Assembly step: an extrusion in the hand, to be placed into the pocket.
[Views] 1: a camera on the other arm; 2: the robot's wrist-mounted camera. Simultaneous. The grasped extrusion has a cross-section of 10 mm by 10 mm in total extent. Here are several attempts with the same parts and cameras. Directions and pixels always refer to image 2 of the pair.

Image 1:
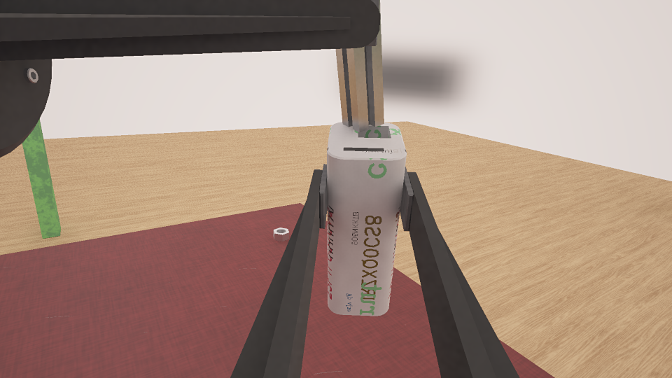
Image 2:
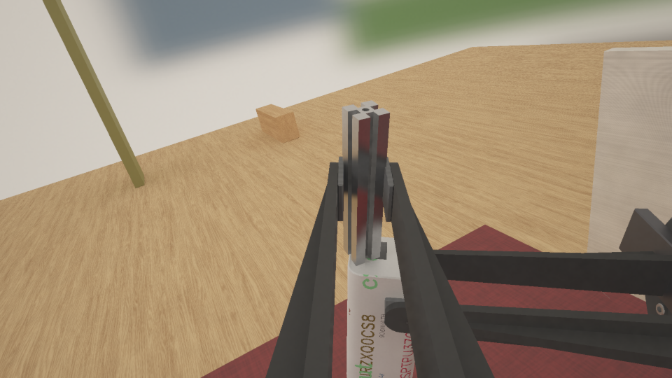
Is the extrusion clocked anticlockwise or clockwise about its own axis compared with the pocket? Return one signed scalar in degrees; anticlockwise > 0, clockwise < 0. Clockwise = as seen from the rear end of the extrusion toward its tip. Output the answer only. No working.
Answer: 34.0
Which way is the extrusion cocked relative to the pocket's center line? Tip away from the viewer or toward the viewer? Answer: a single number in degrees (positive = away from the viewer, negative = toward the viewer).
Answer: 6.0
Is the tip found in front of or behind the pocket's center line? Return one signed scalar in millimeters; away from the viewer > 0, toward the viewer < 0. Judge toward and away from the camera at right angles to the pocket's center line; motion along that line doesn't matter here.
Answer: -3.3
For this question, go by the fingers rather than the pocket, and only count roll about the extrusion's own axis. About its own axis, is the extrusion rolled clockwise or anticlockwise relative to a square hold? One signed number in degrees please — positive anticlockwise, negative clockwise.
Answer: 27.7
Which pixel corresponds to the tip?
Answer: (361, 252)
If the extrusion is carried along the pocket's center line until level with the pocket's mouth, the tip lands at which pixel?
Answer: (361, 254)

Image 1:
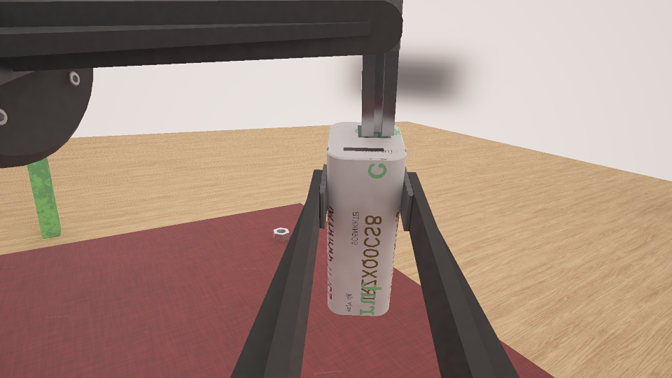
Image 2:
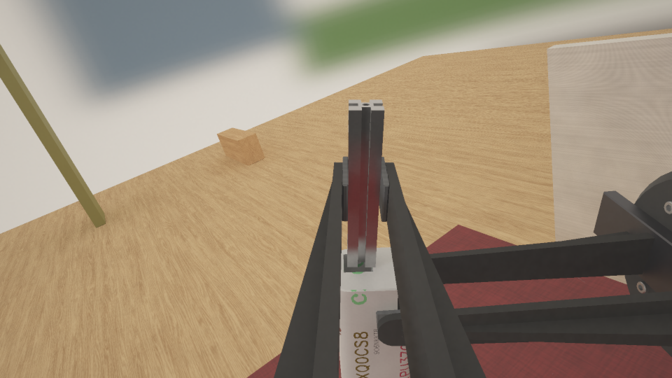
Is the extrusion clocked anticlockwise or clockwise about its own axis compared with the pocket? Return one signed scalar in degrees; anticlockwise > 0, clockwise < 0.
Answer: -0.7
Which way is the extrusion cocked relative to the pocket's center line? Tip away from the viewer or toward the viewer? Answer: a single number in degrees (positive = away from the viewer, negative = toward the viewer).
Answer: 2.1
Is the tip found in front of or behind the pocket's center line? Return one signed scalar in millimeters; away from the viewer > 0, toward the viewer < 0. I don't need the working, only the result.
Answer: 0.9
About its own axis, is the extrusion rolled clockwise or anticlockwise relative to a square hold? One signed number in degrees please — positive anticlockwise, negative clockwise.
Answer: 0.0
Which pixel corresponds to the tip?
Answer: (360, 257)
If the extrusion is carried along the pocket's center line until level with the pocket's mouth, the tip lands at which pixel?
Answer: (361, 260)

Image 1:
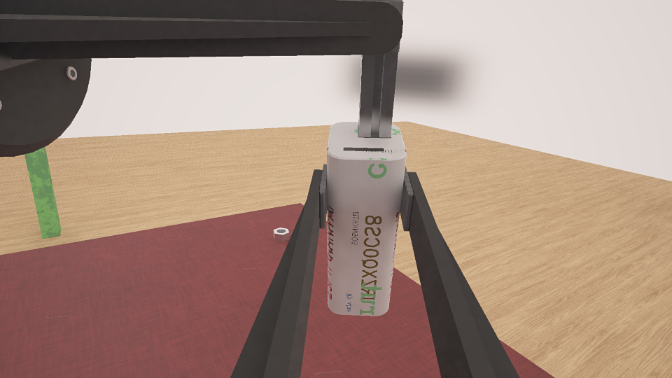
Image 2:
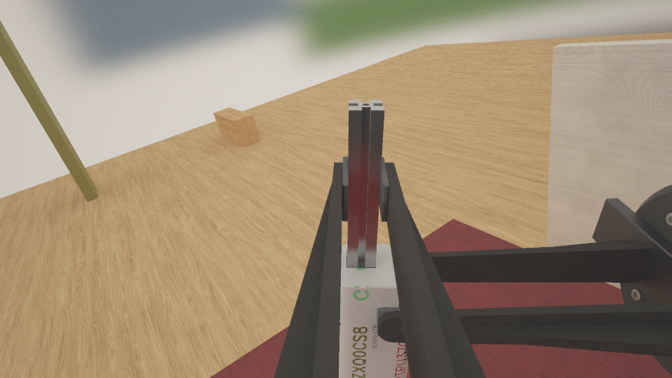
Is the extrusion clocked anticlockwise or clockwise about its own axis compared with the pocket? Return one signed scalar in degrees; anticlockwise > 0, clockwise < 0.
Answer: 0.0
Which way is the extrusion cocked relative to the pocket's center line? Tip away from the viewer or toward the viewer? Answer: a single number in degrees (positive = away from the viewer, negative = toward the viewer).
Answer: 0.0
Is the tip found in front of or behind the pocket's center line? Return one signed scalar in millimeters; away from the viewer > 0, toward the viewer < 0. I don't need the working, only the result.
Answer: 0.0
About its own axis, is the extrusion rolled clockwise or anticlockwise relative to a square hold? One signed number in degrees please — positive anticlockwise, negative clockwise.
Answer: 0.0
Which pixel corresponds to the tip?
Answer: (360, 257)
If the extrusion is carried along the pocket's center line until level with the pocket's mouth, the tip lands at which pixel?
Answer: (360, 258)

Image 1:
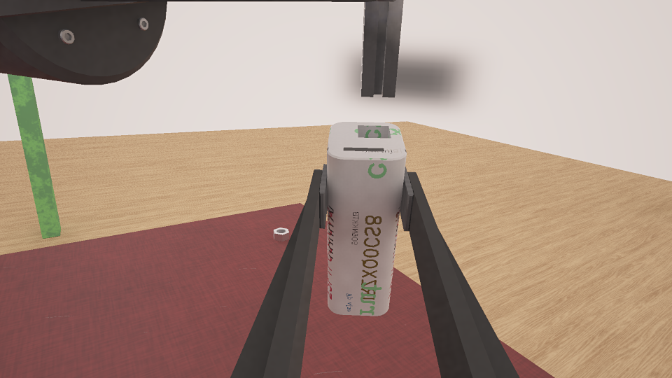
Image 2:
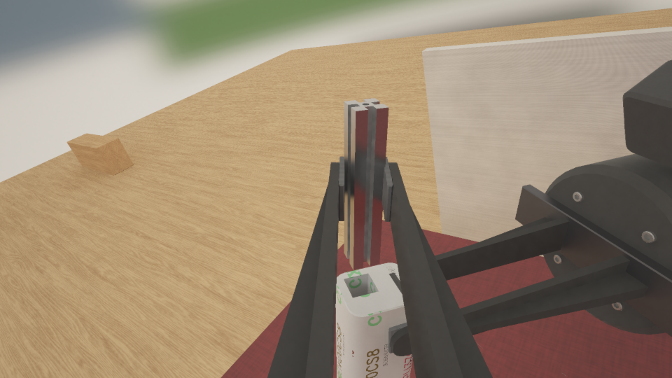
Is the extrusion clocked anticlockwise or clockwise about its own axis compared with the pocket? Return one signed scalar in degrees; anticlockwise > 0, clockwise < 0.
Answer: 0.0
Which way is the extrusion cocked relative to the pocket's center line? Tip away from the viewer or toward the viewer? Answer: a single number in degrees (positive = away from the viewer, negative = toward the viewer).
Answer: 0.0
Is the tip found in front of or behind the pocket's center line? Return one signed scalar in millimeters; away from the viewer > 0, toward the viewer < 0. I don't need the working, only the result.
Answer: 0.2
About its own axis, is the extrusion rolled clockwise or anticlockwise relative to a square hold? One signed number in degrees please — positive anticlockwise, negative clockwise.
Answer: 19.5
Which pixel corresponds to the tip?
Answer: (361, 258)
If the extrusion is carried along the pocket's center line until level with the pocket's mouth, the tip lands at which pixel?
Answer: (360, 284)

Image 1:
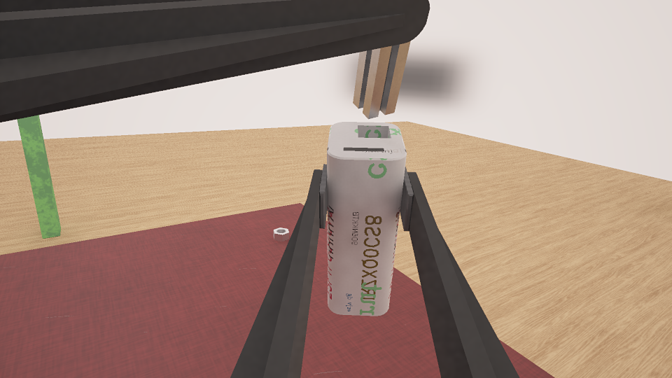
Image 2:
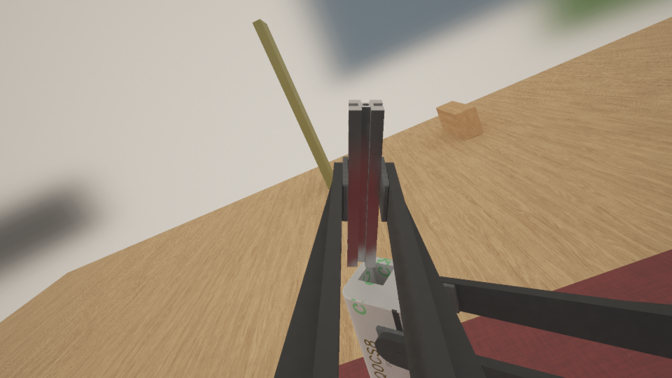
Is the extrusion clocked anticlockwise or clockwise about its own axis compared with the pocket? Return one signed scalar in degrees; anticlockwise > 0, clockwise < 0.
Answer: 30.6
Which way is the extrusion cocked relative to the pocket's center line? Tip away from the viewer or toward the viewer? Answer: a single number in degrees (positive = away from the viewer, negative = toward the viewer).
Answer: 4.6
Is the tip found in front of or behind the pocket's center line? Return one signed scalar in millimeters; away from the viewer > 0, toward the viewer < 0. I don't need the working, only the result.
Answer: 2.8
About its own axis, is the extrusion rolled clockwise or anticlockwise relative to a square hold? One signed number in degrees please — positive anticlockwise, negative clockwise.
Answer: 0.0
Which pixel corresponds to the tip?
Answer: (360, 257)
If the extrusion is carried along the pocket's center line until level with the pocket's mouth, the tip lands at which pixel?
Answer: (364, 271)
